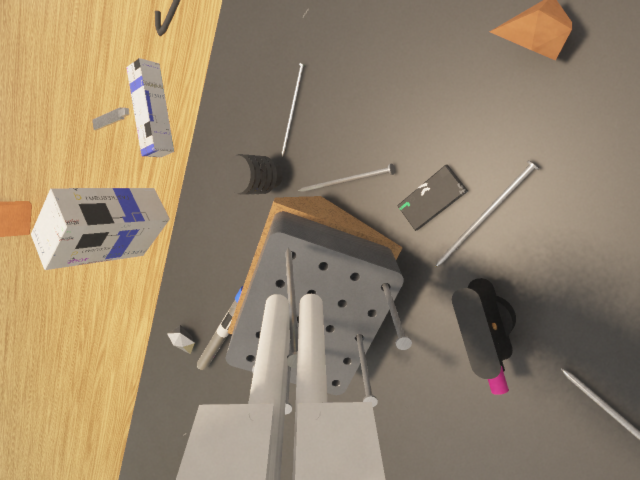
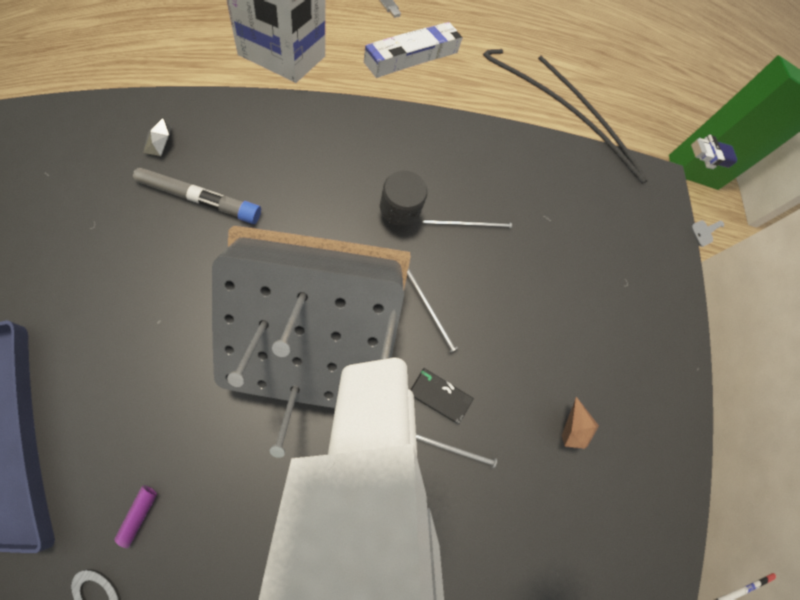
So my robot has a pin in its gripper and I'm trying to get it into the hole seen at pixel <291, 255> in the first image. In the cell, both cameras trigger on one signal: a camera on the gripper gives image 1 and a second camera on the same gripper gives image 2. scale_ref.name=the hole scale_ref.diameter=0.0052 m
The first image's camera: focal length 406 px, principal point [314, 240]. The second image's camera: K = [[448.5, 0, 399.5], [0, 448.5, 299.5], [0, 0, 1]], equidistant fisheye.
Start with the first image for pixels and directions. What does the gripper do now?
Swing the pin's rear end 6 degrees left and 7 degrees to the near side, pivoting on its tip. Move the pin 2 mm right and 8 mm to the far side. Then push it straight in.
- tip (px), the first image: [288, 247]
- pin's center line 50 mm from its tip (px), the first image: [292, 315]
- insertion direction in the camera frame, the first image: [-0.01, -0.41, 0.91]
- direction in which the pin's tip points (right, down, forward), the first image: [-0.09, -0.52, 0.85]
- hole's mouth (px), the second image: [378, 308]
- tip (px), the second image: [394, 310]
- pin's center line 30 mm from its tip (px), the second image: [386, 349]
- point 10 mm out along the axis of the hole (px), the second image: [377, 318]
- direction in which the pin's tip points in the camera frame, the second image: [0.09, -0.51, 0.86]
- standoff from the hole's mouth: 7 mm
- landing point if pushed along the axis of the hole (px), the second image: [394, 303]
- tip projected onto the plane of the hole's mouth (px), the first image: [289, 242]
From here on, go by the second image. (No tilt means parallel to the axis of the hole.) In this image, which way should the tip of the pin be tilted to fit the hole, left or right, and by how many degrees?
Left, 6 degrees
